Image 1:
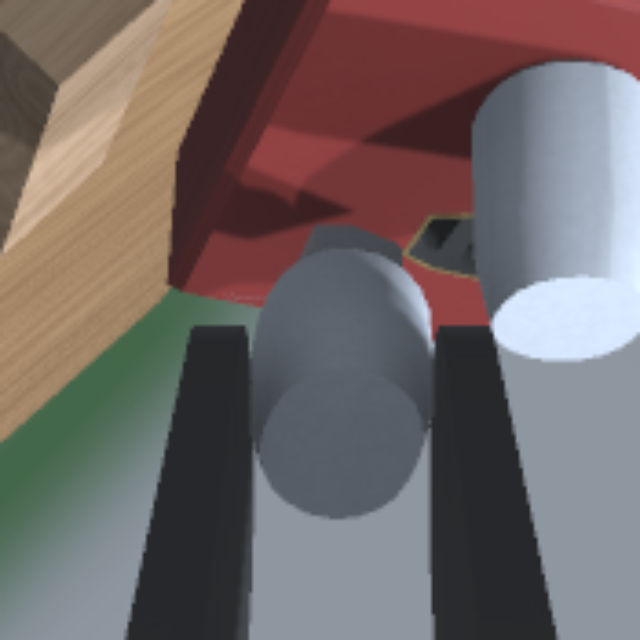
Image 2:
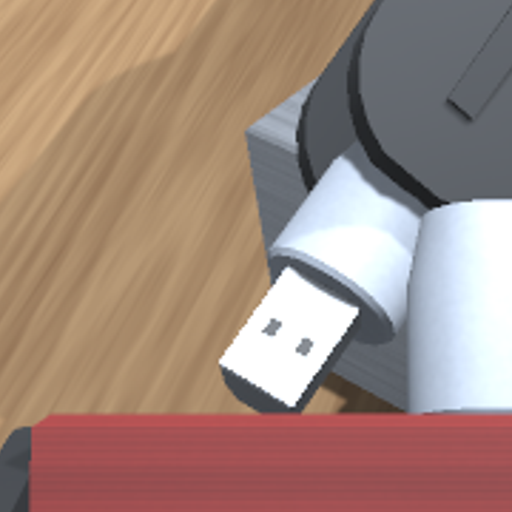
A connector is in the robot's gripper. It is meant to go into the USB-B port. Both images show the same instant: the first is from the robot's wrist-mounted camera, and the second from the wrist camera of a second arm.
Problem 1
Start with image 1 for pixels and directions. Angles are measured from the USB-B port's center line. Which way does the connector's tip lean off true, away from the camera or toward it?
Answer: Away
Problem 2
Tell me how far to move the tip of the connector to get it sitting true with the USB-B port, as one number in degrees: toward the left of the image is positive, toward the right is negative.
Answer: -2°
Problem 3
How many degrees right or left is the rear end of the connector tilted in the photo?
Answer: 2° right.
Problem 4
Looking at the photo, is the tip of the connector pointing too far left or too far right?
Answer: It's pointing too far left.
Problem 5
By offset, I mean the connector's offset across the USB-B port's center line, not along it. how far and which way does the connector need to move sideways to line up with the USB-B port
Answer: 10.2 mm right
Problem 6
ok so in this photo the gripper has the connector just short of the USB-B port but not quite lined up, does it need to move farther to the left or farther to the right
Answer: farther to the right
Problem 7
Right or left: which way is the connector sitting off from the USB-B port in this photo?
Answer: left
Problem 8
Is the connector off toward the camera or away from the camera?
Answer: toward the camera
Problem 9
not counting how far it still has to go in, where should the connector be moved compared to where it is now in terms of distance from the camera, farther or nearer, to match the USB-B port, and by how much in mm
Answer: farther, 2.4 mm
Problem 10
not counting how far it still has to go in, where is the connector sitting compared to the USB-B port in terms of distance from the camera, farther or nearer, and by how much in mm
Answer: nearer, 2.4 mm
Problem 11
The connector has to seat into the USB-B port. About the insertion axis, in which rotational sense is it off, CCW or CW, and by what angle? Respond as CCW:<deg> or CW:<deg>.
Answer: CW:4
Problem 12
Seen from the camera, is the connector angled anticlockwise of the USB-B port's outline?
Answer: No
